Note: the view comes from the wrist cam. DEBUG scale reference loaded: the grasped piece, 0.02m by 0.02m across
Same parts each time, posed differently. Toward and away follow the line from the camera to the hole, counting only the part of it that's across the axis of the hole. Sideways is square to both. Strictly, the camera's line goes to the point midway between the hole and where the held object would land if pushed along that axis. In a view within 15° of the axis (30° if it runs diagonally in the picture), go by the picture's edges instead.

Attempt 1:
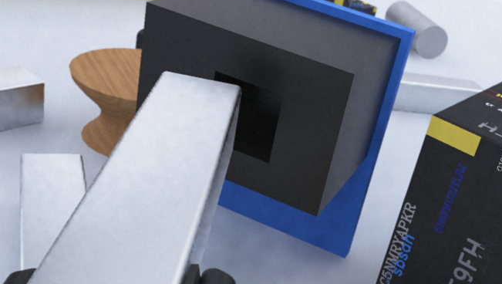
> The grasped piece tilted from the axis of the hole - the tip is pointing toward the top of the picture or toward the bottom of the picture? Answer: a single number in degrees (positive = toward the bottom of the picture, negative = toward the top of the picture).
-17
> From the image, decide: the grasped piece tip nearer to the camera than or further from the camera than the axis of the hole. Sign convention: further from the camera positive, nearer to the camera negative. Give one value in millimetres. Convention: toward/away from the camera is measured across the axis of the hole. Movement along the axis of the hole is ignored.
0
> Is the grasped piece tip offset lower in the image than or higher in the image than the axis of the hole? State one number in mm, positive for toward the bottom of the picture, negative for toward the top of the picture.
-7
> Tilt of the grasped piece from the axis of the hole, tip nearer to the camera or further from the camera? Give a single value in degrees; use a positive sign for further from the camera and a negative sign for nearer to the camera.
14
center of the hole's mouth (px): (242, 117)
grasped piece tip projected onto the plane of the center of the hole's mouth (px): (229, 97)
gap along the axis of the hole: 16 mm

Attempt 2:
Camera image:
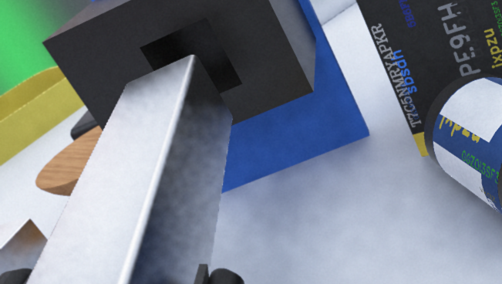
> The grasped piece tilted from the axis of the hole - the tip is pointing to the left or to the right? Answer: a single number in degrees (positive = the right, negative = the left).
-4
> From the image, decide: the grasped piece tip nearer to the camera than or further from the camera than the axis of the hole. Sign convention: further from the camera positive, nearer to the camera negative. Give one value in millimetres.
1
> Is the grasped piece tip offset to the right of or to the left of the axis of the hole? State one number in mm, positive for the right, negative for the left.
2
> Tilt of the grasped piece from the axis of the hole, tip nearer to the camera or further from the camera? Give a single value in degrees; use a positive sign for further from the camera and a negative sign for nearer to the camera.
-1
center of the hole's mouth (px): (191, 66)
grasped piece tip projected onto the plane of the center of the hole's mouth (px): (195, 71)
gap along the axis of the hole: 21 mm

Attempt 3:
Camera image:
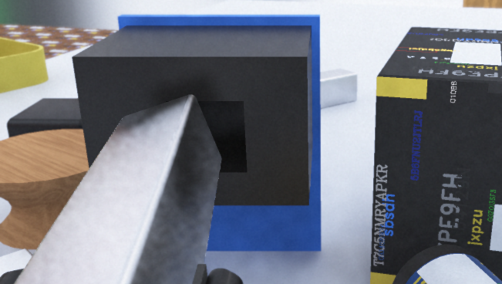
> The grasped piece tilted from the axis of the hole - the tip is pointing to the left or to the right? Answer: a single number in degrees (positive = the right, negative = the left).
-5
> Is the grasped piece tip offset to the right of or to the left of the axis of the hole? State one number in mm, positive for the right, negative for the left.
-7
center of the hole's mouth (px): (207, 137)
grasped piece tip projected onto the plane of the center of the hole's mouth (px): (182, 126)
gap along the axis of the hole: 11 mm

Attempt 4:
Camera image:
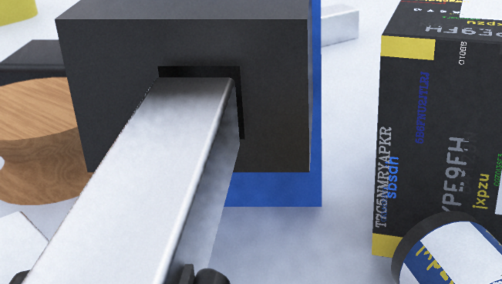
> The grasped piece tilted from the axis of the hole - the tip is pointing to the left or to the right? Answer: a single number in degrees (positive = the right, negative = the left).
0
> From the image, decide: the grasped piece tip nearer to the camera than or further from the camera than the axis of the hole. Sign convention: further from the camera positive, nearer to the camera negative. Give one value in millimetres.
0
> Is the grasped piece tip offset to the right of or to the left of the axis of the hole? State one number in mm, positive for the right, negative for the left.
0
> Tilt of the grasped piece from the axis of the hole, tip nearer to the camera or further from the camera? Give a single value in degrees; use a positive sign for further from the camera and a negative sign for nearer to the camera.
0
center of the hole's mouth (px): (202, 103)
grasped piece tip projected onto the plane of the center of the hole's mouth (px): (202, 103)
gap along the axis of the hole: 7 mm

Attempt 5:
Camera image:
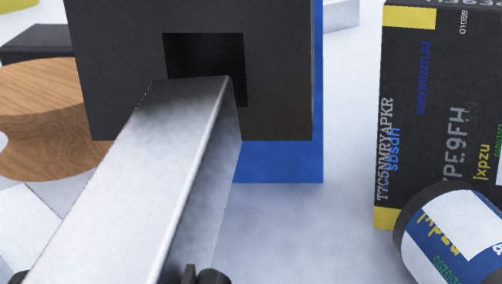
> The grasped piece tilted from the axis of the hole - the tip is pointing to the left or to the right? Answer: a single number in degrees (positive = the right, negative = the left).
0
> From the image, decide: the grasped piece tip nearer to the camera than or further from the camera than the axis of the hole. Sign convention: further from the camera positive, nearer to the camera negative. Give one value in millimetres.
6
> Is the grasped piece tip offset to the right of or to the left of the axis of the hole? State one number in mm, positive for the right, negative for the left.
3
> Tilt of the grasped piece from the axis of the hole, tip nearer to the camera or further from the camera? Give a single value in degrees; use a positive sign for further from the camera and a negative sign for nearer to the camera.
0
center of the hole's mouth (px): (206, 71)
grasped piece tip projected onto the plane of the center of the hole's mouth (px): (206, 95)
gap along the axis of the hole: 12 mm

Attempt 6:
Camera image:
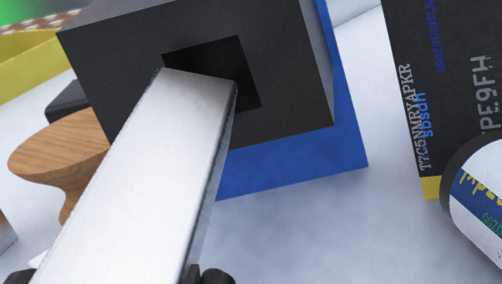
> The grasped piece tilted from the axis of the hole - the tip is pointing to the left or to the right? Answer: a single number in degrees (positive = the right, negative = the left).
-1
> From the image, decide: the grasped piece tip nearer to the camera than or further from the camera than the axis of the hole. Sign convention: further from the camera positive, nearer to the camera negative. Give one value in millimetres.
5
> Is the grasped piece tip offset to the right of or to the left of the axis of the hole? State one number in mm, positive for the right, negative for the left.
-2
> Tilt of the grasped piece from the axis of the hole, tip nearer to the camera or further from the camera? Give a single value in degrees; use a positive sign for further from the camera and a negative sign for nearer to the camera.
0
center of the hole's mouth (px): (212, 81)
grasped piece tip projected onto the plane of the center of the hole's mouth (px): (201, 93)
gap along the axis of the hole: 10 mm

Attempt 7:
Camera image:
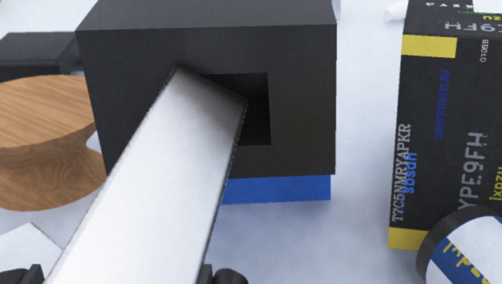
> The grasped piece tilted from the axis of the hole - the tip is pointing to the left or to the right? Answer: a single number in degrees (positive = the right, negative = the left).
5
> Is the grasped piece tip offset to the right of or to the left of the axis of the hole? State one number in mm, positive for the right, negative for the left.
-8
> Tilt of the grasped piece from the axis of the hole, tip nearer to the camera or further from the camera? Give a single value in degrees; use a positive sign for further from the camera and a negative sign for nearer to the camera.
2
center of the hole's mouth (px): (228, 111)
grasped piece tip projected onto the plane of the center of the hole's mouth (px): (198, 110)
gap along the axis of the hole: 3 mm

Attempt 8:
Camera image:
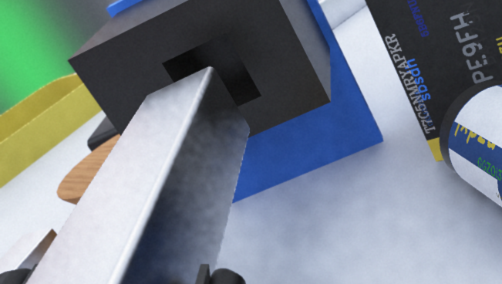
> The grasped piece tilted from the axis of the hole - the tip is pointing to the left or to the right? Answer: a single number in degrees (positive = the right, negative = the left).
0
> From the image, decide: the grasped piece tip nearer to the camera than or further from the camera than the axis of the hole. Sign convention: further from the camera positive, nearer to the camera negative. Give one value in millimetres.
0
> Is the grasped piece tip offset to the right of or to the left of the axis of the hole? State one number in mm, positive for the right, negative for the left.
0
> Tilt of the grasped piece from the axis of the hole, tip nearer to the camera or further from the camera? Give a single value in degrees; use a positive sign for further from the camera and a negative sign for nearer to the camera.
0
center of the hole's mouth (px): (212, 79)
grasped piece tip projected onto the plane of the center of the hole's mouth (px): (213, 79)
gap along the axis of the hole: 24 mm
